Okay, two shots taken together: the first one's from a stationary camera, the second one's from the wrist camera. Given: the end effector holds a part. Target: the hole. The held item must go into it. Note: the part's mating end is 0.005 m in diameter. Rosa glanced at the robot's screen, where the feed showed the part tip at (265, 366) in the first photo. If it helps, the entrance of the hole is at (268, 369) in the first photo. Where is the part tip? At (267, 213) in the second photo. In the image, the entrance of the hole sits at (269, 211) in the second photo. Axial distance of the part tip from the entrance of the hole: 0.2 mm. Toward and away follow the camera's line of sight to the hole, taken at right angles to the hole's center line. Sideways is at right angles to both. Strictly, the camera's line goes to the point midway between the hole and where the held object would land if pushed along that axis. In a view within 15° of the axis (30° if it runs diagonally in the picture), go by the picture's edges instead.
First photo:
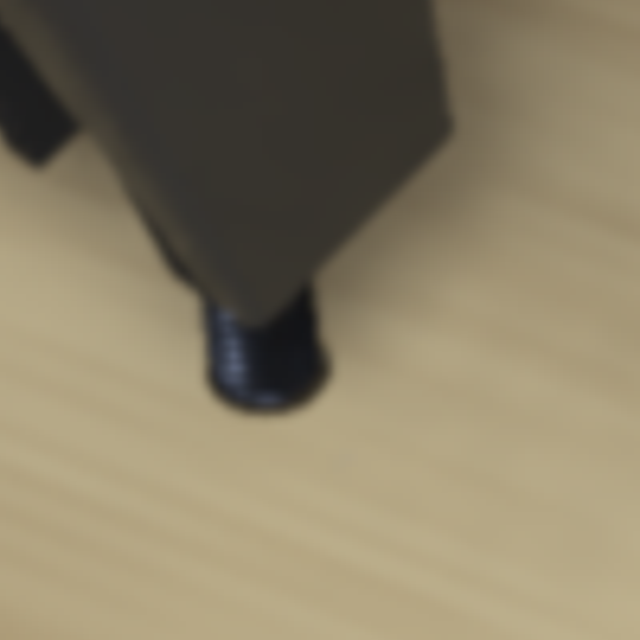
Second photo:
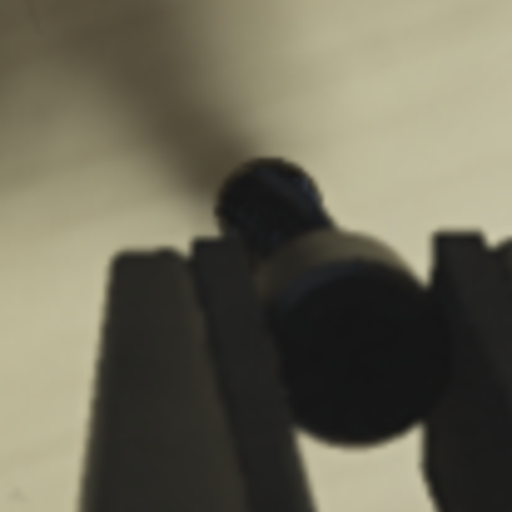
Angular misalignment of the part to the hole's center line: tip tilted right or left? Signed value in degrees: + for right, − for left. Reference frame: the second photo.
0
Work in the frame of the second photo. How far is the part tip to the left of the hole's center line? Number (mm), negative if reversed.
0
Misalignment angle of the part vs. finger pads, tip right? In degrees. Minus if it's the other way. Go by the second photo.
-1
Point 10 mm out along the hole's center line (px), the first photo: (250, 208)
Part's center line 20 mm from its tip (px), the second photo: (349, 343)
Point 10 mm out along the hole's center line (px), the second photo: (304, 268)
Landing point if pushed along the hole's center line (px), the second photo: (267, 212)
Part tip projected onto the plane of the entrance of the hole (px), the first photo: (265, 368)
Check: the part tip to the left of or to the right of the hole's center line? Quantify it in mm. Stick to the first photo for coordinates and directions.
0 mm
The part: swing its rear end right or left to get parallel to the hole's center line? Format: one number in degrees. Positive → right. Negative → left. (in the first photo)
0
